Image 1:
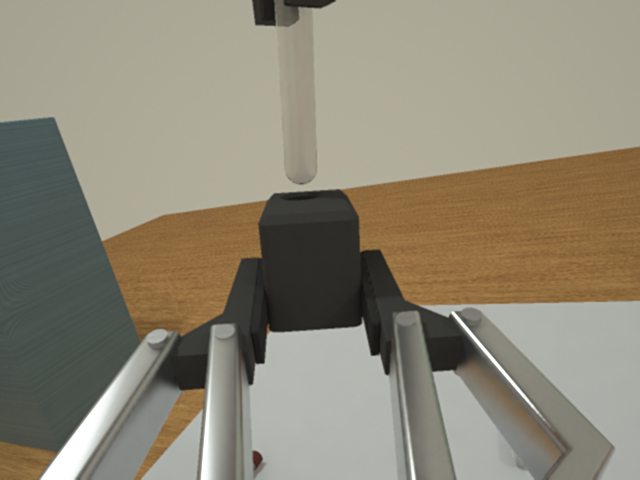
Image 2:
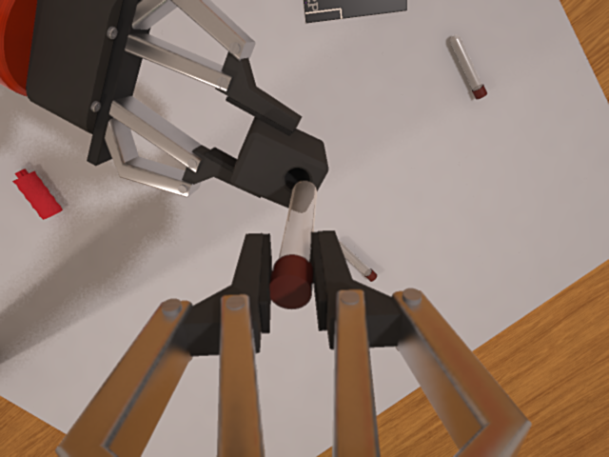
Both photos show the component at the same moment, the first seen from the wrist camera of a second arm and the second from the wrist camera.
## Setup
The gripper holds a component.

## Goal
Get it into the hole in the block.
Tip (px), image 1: (301, 183)
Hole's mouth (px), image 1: (301, 196)
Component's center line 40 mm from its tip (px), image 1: (295, 45)
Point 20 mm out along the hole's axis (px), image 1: (296, 129)
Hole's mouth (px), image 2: (297, 180)
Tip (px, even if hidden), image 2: (305, 188)
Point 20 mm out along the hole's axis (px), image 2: (297, 202)
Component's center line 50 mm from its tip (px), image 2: (295, 254)
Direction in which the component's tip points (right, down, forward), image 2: [0.06, -0.51, 0.86]
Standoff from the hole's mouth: 3.2 mm
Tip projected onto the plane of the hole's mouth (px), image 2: (305, 184)
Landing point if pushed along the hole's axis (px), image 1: (302, 193)
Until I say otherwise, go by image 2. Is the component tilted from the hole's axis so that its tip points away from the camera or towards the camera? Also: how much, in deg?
Away, 1°
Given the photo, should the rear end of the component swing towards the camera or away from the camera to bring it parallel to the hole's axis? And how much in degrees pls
Away, 1°
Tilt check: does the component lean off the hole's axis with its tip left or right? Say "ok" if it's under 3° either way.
Right
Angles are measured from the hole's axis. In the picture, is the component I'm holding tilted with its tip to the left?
No
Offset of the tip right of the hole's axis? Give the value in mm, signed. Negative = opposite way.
3.4
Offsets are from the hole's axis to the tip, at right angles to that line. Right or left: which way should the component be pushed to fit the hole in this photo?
It should be pushed to the left.
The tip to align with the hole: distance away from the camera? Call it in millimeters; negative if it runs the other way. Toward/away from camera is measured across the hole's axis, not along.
-2.2
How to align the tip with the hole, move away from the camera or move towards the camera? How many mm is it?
Towards, 2.2 mm
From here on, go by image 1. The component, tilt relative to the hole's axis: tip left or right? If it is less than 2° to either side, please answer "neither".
neither
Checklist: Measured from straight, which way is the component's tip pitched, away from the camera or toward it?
The tip is pitched 5° away from the camera.
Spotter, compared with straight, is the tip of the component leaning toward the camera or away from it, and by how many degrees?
Away from the camera, 5°
